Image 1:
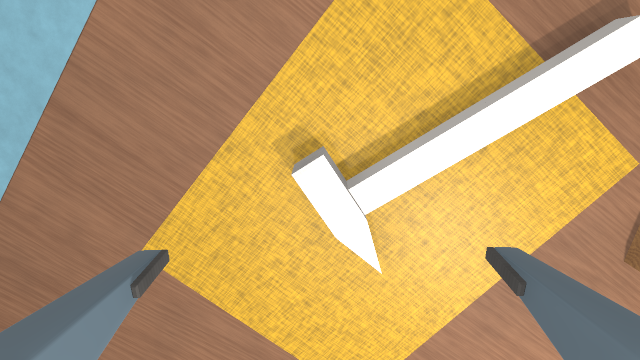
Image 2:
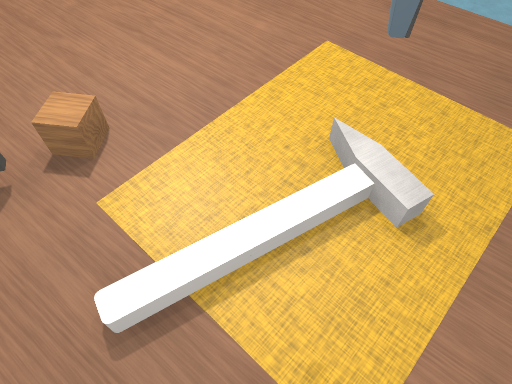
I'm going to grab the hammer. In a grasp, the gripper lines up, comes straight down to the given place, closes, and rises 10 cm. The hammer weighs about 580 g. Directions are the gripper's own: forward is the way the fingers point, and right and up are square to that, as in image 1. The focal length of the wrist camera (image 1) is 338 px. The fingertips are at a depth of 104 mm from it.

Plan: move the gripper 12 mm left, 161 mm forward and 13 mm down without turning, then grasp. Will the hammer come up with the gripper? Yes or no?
No
